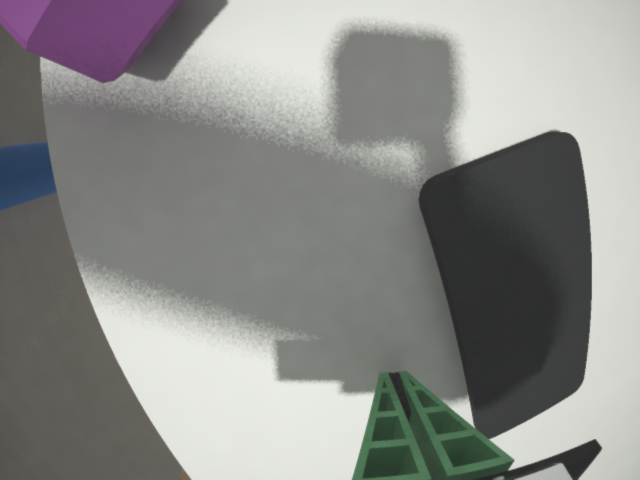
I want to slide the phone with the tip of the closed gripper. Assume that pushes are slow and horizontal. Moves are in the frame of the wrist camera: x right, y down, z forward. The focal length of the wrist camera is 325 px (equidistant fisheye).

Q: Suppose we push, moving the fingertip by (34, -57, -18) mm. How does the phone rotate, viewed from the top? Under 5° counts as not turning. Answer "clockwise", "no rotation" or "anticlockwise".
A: clockwise
